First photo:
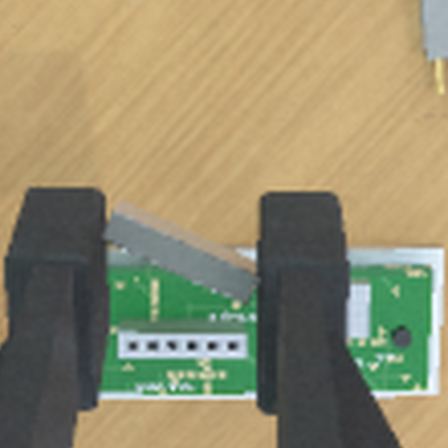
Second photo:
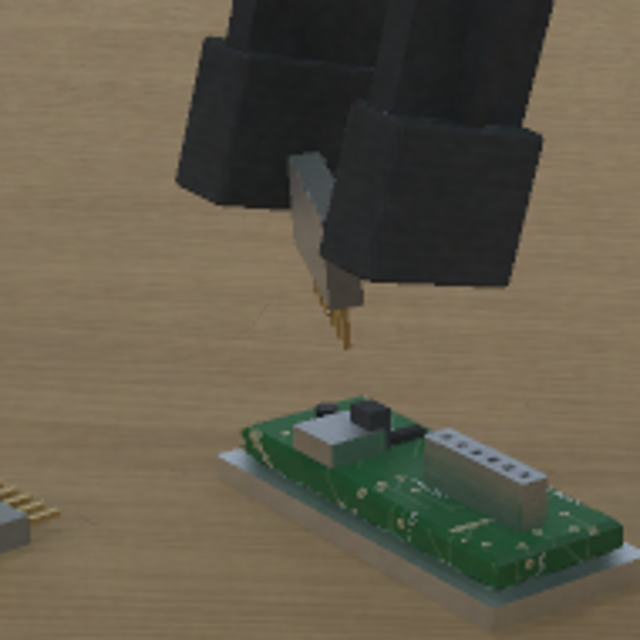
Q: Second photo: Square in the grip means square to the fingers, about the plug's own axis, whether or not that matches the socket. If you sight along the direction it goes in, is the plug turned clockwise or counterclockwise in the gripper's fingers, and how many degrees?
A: Clockwise, 24 degrees
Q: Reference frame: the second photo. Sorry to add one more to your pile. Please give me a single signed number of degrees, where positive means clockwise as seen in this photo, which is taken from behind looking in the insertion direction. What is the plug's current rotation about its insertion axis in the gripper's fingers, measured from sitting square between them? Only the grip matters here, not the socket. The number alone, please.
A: 24
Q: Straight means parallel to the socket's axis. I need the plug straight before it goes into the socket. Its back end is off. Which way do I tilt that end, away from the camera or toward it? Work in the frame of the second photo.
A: Away from the camera.
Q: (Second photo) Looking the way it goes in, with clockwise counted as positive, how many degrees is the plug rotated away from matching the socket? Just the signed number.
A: +24
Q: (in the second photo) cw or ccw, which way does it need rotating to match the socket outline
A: ccw
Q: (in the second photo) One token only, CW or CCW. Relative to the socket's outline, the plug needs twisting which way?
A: CCW
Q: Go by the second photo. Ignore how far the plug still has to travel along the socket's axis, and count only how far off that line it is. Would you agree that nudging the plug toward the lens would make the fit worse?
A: Yes
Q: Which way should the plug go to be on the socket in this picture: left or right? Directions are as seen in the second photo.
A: right
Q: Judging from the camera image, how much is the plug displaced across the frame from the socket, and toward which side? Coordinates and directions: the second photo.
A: 21.1 mm toward the left
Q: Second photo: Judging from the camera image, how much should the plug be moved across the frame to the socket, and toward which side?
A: 21.1 mm toward the right
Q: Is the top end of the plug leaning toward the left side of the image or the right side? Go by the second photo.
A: Left side
